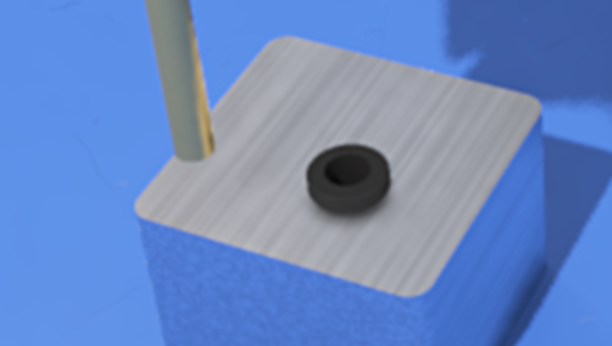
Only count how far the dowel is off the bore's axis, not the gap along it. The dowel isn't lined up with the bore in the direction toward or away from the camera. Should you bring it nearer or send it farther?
Farther

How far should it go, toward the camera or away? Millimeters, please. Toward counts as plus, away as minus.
-7 mm

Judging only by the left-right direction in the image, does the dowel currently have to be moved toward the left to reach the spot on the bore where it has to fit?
No

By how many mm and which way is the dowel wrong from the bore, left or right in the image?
24 mm left

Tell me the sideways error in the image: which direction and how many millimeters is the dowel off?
Left, 24 mm
